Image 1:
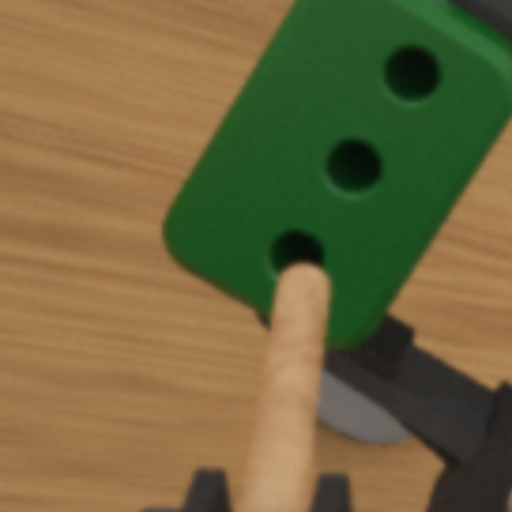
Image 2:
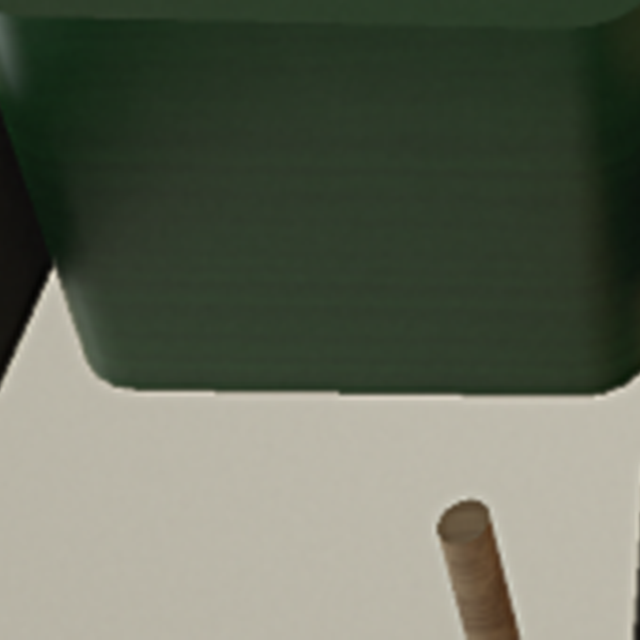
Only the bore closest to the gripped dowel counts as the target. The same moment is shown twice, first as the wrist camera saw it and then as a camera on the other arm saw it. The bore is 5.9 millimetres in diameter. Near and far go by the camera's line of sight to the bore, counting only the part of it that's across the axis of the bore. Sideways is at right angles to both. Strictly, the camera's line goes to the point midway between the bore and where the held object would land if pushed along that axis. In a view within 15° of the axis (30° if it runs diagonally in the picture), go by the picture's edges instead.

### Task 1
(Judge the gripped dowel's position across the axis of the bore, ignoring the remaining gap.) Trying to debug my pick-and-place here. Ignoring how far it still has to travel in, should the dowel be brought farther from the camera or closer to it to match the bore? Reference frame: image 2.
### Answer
Farther

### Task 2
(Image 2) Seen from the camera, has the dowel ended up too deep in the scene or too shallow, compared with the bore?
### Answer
Too shallow

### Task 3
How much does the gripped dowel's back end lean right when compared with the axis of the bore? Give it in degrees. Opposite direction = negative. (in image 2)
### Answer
5

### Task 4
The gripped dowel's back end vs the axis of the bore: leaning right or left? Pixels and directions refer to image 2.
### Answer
right

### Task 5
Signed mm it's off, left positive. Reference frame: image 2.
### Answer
-2.6 mm

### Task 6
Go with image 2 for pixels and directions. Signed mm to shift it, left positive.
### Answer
2.6 mm

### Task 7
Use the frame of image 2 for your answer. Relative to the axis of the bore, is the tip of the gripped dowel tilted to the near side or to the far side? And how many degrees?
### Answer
far side, 14°
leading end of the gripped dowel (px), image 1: (304, 287)
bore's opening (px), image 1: (353, 168)
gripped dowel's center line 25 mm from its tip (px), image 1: (279, 462)
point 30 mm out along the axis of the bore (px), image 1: (304, 245)
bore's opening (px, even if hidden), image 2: (392, 266)
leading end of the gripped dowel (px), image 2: (463, 521)
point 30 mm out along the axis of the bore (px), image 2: (427, 499)
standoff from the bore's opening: 30.0 mm
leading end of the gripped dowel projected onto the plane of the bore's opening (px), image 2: (433, 288)
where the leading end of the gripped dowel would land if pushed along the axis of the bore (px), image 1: (352, 203)
